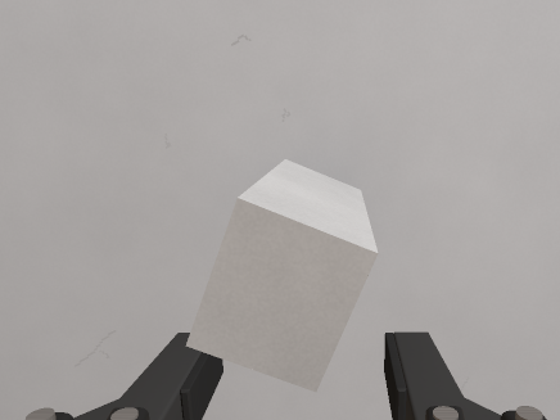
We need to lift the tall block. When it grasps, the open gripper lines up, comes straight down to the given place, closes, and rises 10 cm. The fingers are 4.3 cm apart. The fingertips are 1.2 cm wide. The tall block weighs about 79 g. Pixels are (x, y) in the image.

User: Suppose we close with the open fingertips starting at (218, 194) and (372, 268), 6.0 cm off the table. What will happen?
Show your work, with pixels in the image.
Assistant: Way in: clear.
The fingers overlap it by 2.6 cm from their tips.
Width at the pads: 3.0 cm
Once gripped, the pads press on it head-on.
Weight: about 79 g
Center of mass: (297, 246), 0.8 cm horizontally from the middle of where it's gripped
The pads can hold that.
Answer: It's held firmly, and lifts cleanly.
